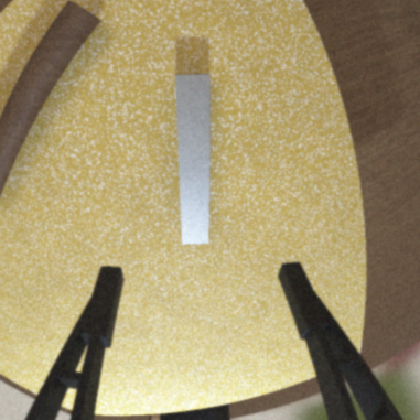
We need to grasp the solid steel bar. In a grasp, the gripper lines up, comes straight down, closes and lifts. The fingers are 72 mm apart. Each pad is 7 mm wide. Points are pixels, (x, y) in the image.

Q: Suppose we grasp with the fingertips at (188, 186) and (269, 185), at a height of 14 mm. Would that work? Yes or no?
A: No
